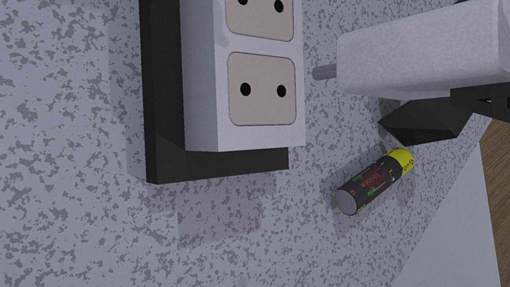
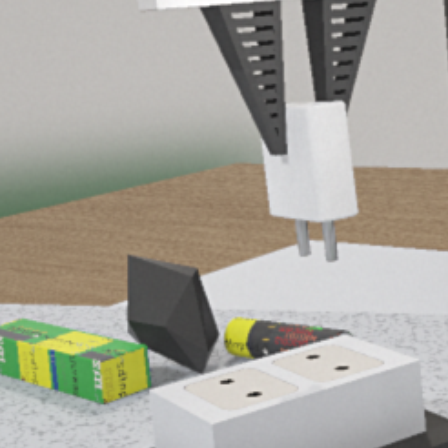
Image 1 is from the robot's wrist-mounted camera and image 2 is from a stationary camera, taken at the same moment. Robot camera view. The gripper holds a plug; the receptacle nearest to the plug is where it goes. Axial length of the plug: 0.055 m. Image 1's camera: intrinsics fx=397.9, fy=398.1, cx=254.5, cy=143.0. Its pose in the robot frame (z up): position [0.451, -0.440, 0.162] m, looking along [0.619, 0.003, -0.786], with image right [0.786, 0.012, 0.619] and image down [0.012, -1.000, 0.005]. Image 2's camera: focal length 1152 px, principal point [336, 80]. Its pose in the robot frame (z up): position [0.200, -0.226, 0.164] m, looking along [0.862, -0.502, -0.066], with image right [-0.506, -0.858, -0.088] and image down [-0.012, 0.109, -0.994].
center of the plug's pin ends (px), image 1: [334, 77]
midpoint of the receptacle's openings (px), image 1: [264, 90]
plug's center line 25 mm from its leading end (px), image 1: [405, 65]
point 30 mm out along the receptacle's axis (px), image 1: [319, 81]
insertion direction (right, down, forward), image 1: [-0.62, 0.00, 0.79]
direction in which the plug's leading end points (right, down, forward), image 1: [-0.65, 0.01, 0.76]
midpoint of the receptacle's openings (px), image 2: [327, 362]
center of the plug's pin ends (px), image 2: [318, 258]
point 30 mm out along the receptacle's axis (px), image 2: [319, 279]
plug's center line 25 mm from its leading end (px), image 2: [310, 188]
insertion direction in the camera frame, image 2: [0.09, 0.99, 0.07]
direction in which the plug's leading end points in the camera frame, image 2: [0.12, 0.99, 0.03]
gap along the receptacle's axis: 37.9 mm
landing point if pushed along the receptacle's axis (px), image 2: [328, 363]
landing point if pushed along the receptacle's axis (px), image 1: [261, 88]
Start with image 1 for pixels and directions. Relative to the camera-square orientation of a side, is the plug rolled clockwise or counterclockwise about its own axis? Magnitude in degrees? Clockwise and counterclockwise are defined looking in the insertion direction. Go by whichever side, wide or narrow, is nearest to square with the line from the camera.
12 deg clockwise
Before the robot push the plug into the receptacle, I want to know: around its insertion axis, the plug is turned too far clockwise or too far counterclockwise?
Too far clockwise
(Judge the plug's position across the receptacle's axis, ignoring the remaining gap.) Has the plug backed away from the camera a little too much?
No
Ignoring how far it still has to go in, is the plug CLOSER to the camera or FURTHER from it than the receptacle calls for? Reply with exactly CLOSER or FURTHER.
CLOSER
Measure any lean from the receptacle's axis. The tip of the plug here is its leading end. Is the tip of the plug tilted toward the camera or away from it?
toward
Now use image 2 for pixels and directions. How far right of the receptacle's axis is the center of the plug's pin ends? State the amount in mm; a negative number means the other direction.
0.3
